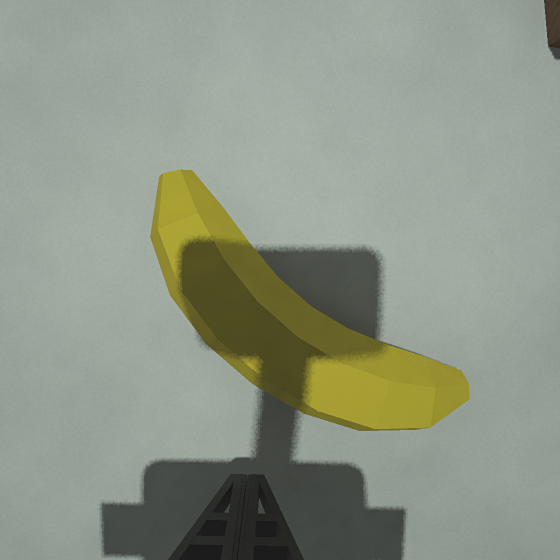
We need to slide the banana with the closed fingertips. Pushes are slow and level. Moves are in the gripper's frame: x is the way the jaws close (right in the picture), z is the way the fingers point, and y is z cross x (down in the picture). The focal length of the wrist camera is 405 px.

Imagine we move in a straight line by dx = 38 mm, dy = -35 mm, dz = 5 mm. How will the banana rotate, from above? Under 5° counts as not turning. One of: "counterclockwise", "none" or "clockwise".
counterclockwise
